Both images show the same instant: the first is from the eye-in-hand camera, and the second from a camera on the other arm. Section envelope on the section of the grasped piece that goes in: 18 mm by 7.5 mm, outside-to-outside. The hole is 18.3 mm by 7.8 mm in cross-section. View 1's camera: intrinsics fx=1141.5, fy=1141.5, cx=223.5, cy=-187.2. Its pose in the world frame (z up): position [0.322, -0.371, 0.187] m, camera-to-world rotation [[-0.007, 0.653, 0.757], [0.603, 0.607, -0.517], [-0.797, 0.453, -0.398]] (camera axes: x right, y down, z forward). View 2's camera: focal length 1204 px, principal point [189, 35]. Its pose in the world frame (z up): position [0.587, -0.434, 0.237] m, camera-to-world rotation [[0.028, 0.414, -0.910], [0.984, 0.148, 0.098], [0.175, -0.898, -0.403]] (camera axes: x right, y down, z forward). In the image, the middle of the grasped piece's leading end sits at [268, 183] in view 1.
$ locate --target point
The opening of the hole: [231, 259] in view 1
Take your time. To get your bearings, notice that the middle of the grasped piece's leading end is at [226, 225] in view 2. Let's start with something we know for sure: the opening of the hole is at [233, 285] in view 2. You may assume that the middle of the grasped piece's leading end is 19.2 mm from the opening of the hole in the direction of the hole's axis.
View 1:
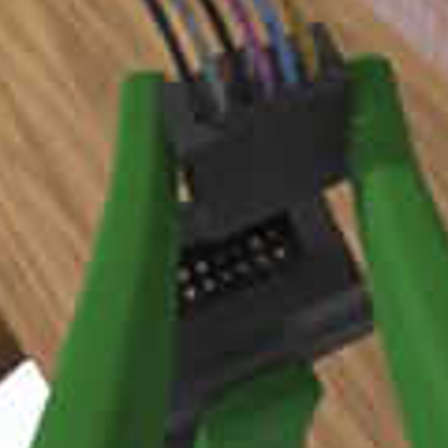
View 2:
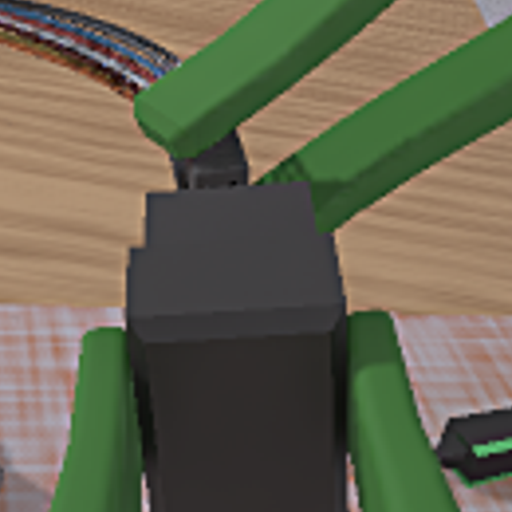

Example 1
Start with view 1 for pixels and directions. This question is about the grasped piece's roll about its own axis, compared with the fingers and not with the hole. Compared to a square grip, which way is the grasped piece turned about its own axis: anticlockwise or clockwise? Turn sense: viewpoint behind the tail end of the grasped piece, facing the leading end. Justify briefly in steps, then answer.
Across its leading end, its midline runs from [196, 215] to [338, 152]
Square in the fingers, that would run from [191, 191] to [346, 176]
So it's rolled about 20° anticlockwise
=> Anticlockwise
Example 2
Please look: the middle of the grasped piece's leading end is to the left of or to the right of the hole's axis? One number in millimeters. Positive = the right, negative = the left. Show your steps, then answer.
Leading end at [268, 183], hole at [231, 259]
Gap along the axis ≈ 19.2 mm
Pushed straight in, it lands at [272, 237]
Its miss has a component of 42.9 px to the right
Scale that way ≈ 7.81 px/mm
Offset = 42.9 / 7.81 = 5.5 mm
=> 5.5
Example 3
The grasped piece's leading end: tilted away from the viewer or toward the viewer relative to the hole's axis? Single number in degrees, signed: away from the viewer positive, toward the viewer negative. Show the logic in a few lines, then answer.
Leading end at [268, 183]
20 mm back along its center line: [253, 92]
If it were straight, that would be at [264, 112]
The difference has a component of 22.0 px away from the viewer
At about 9.22 px/mm, that's 22.0 / 9.22 = 2.4 mm
Its tail end leans asin(2.4 / 20) = 7° that way, so its leading end points toward the viewer
=> -7
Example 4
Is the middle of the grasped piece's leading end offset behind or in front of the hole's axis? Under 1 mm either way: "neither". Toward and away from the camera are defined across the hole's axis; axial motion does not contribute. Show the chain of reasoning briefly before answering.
View 1: leading end at [268, 183], hole at [231, 259]
View 2: leading end at [226, 225], hole at [233, 285]
Let g be the gap along the axis, d the offset away from view 1's camera, and s the offset to the right in view 1
s ≈ 5.5 mm
In view 1 it looks 7.3 mm out along the axis: 0.29 g + 0.95 d - 0.06 s = 7.3
In view 2 it looks 8.0 mm out along the axis: 0.65 g - 0.22 d - 0.72 s = 8.0
Solving: g = 19.1 mm, d = 2.2 mm
=> Behind
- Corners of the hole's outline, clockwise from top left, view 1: [154, 260], [284, 202], [310, 259], [176, 320]
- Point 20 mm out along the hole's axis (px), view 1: [223, 205]
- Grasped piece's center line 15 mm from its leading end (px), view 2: [208, 162]
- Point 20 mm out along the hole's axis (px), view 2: [226, 185]
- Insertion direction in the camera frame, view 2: [0.01, 0.48, -0.88]
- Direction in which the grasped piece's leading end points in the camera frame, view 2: [0.14, 0.47, -0.87]
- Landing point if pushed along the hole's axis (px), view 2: [232, 323]
